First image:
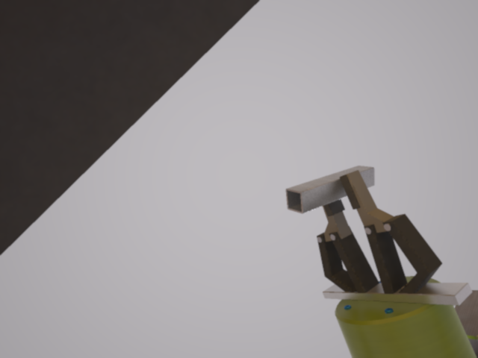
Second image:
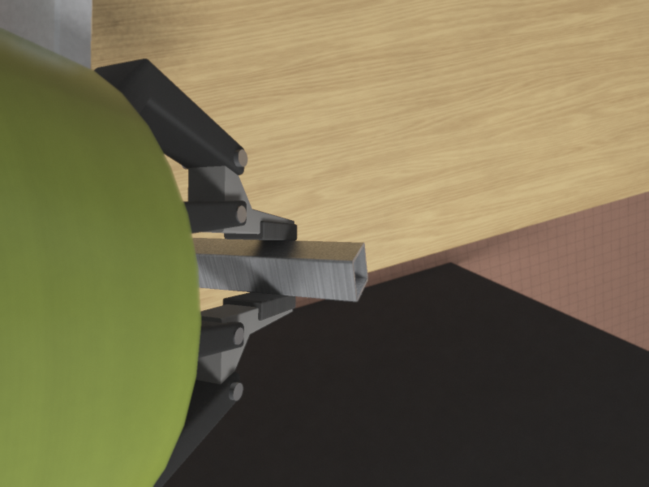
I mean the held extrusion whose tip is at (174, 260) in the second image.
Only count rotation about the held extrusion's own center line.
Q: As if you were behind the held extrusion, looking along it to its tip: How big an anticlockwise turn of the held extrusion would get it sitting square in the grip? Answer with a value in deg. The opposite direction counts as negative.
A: -25
